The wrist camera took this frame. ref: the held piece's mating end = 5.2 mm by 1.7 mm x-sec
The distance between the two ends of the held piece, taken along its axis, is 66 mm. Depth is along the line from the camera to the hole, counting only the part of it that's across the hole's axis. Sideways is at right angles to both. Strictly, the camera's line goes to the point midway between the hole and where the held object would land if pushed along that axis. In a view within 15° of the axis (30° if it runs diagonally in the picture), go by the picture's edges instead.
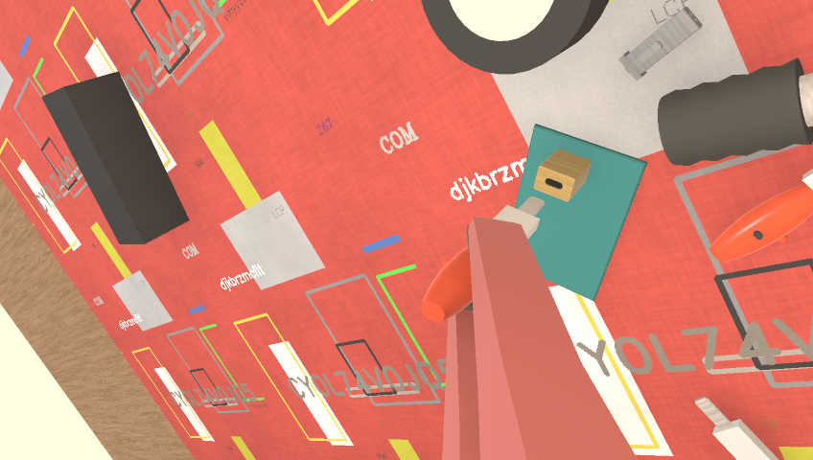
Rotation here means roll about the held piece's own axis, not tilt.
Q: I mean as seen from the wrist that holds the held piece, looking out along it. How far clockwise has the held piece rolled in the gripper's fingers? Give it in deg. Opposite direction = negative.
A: -9.6
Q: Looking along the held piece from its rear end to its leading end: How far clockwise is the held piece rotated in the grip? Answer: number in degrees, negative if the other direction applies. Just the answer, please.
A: -9.6
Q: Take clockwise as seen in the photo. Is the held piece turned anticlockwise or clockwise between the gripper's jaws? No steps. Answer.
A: Anticlockwise
